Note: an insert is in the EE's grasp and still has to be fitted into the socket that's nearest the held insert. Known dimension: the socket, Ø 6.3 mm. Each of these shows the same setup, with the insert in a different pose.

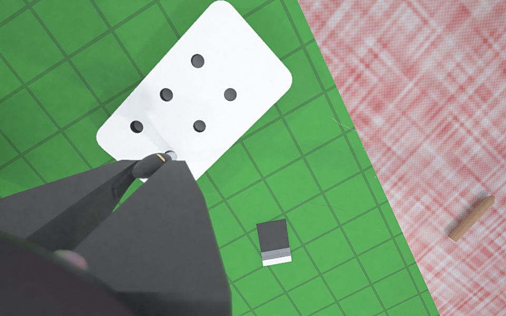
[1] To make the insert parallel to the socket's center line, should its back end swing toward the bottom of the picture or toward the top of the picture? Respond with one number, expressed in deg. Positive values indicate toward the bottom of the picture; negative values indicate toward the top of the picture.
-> 8
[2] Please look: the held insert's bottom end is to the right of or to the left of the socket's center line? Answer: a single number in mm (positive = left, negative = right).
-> -1.2
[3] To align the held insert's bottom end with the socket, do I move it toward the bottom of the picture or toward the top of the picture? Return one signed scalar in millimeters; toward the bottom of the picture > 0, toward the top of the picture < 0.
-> 0.0

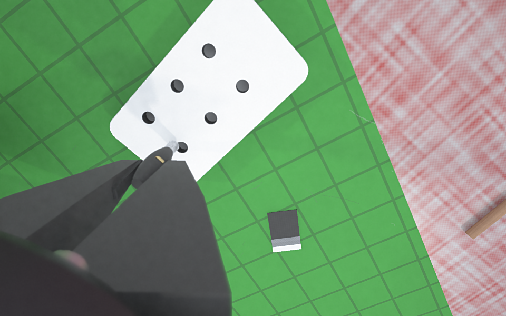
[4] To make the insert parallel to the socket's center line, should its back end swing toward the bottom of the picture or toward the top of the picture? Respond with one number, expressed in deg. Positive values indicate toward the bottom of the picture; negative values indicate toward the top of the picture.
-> 0
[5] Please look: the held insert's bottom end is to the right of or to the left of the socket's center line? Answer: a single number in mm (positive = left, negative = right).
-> 3.2
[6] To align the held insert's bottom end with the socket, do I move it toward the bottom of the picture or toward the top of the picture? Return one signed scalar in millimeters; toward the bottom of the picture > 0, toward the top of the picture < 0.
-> 1.8

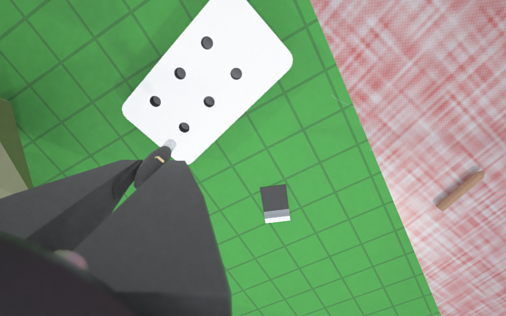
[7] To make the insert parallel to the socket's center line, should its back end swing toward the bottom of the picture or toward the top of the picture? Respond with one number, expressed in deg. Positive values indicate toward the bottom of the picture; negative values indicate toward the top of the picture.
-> 0
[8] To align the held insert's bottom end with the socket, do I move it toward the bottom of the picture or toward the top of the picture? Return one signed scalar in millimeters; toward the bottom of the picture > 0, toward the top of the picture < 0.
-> 0.2

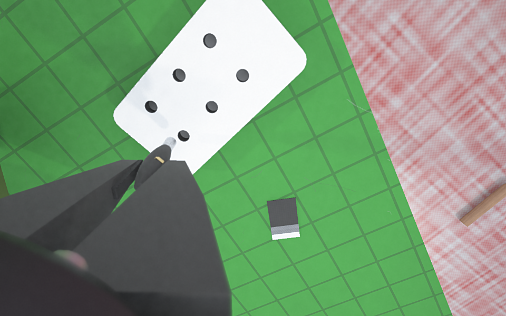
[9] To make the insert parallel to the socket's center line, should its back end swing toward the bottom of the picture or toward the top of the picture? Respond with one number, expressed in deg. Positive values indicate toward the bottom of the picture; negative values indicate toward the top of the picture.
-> -4
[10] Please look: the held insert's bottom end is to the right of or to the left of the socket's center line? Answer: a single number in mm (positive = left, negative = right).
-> 4.1
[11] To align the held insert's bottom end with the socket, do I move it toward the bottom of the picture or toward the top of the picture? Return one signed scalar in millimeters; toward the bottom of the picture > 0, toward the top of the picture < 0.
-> -0.1

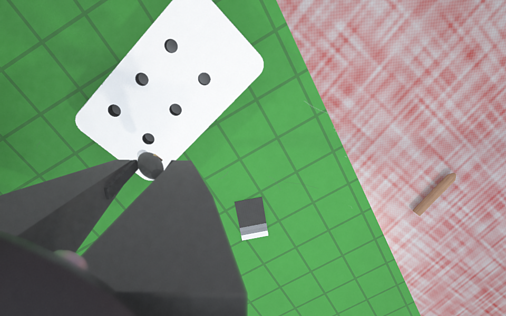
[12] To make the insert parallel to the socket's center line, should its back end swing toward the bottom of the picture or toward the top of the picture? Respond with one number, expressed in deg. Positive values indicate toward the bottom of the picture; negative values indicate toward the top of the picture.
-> 8
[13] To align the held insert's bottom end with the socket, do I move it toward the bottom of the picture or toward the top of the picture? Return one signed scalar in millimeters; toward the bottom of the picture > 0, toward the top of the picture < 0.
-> -4.4

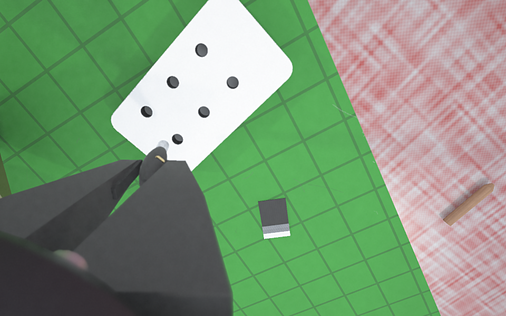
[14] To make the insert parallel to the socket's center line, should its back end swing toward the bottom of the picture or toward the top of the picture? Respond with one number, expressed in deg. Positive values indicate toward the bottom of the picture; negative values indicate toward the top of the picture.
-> 0
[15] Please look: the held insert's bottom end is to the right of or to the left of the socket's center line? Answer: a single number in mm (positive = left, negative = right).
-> 2.7
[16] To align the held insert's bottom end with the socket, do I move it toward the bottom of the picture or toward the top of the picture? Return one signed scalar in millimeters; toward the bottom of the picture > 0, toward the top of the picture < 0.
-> 2.2

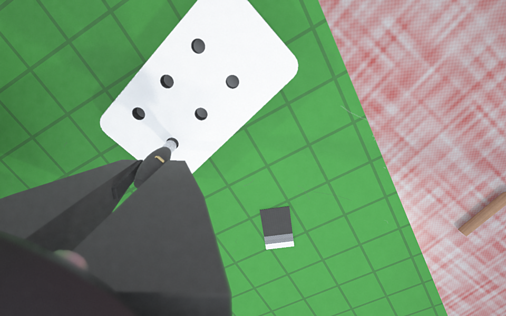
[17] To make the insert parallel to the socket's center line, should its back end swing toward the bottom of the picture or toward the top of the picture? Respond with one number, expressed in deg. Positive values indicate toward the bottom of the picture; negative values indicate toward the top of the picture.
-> 0
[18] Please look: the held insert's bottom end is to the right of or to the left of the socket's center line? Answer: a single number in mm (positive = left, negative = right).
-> 0.0
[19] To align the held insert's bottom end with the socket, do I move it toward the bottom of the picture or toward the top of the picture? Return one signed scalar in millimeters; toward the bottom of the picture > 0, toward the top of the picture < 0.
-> 0.0

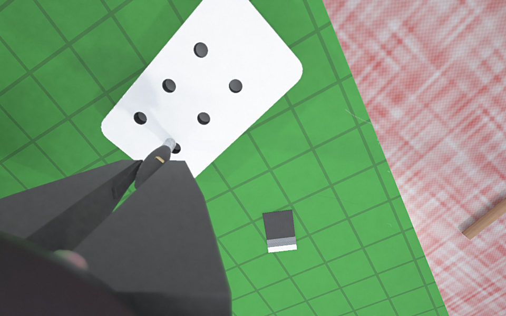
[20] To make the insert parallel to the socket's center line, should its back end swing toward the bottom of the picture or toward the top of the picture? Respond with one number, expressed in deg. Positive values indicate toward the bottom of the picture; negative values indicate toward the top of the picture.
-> -2
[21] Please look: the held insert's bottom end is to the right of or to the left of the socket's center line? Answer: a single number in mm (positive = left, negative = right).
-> 1.6
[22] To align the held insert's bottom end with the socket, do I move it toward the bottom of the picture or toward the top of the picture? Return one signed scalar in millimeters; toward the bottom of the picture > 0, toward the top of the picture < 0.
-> 2.7
